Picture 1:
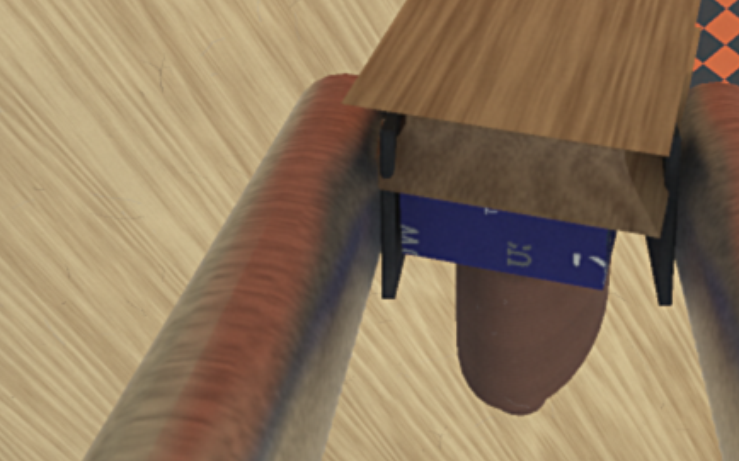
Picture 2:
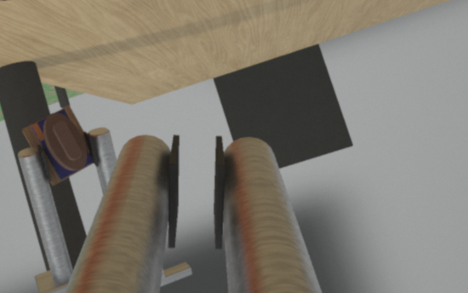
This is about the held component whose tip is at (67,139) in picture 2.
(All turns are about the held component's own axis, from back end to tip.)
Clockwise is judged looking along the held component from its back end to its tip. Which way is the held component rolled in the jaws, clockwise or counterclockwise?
clockwise
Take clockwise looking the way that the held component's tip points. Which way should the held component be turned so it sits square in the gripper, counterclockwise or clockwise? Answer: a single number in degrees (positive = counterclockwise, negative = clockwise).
+12.2
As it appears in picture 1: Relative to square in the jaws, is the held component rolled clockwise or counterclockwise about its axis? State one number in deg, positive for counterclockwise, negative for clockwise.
-12.2
